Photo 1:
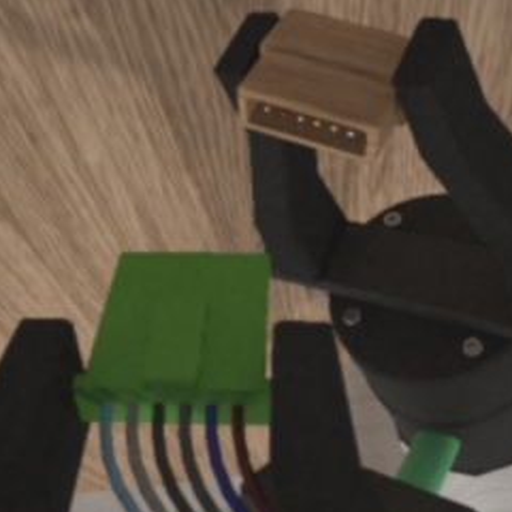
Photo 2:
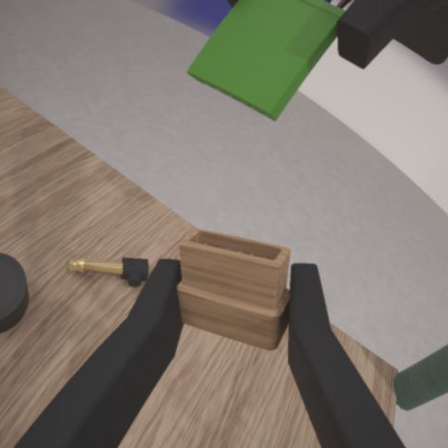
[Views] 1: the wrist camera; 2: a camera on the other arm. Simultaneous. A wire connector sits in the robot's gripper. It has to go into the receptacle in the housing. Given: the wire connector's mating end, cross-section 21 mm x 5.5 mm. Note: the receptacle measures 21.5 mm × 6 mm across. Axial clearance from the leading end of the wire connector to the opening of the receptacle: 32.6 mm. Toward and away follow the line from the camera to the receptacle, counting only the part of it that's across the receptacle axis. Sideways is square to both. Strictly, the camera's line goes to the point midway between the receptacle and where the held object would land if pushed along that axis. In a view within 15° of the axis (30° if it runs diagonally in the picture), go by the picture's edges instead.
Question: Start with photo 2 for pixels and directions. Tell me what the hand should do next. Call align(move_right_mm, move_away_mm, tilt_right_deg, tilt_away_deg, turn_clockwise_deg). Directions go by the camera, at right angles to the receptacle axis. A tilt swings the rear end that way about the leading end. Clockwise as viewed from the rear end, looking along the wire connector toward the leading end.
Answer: align(2.1, -1.8, -29, -7, 2)
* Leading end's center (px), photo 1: x=195, y=266
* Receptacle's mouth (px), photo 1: x=304, y=126
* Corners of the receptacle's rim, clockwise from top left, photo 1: x=245, y=96, x=367, y=132, x=365, y=158, x=247, y=122
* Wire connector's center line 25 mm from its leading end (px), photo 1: x=173, y=397
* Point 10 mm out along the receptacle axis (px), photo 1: x=279, y=167
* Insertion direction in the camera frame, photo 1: [0.41, -0.81, 0.42]
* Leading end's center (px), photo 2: x=229, y=95
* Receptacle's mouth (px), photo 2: x=234, y=244
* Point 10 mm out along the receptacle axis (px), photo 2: x=235, y=203
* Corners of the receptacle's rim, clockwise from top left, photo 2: x=187, y=240, x=200, y=231, x=282, y=249, x=274, y=260
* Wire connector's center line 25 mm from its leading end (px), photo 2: x=298, y=3
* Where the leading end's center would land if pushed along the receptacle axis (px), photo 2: x=224, y=241
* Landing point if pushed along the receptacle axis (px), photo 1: x=289, y=119
